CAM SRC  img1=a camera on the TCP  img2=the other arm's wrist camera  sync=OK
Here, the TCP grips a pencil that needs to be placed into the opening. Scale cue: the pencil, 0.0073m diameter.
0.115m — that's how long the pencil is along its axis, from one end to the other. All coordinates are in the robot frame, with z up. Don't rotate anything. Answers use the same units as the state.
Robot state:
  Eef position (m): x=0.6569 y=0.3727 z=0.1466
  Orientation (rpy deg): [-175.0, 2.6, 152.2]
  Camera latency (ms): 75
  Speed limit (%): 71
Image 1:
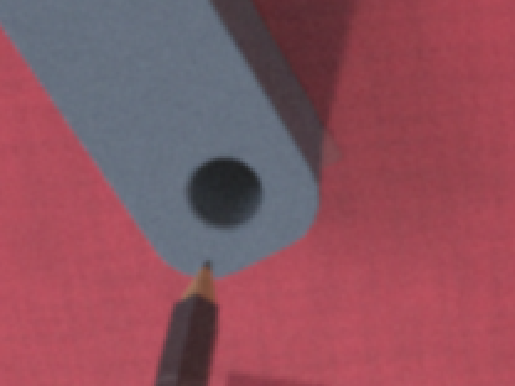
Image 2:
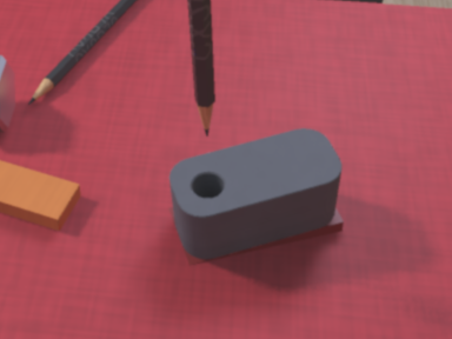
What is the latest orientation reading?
[-175.0, 2.6, 152.2]
